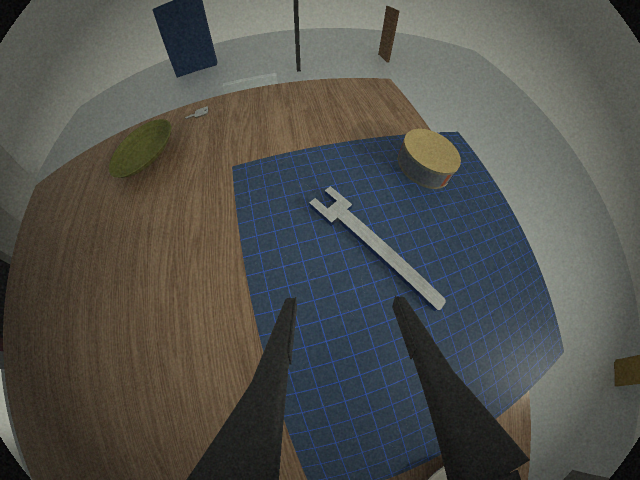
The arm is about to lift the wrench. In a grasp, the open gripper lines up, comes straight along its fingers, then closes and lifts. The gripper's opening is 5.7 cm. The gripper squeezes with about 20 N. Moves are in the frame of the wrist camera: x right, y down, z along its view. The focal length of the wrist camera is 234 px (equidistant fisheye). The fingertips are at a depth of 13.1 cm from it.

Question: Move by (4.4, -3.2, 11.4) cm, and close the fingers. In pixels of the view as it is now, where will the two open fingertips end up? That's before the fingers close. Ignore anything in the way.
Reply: (349, 243) and (400, 243)

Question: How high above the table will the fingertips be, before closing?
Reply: 0.8 cm

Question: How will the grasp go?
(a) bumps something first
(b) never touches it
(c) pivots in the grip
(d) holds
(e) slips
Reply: e

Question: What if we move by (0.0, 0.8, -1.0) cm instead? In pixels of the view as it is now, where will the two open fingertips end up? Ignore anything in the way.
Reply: (295, 320) and (397, 318)

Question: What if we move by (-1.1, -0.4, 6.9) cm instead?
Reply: (291, 277) and (357, 277)
